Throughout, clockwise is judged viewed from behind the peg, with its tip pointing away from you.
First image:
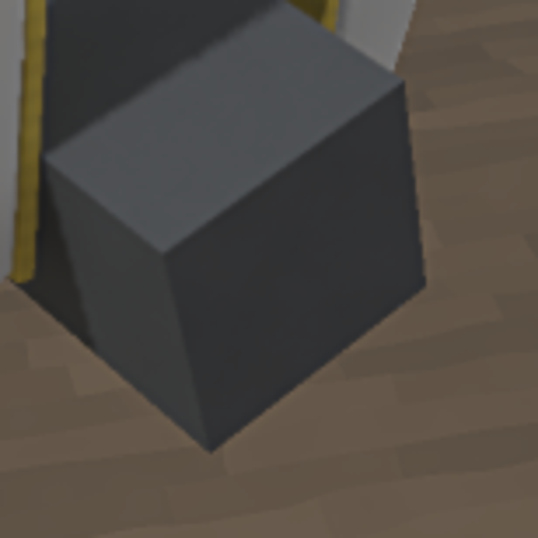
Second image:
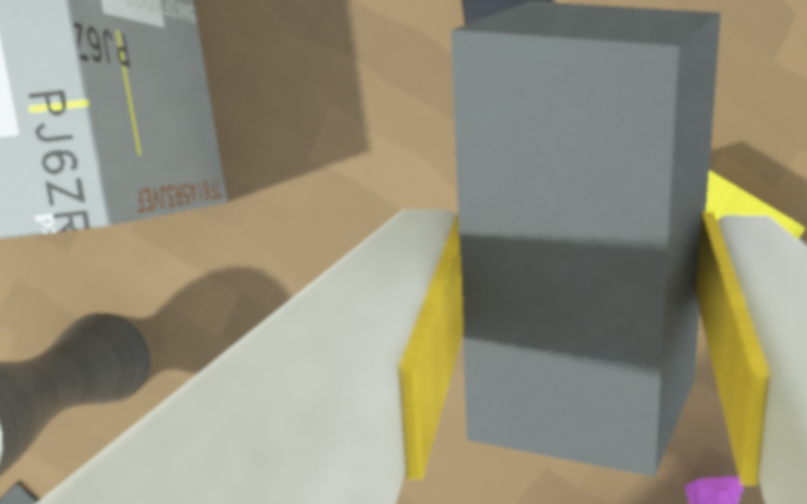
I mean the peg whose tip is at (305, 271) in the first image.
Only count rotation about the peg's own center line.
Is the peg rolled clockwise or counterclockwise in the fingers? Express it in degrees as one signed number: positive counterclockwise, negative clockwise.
-17
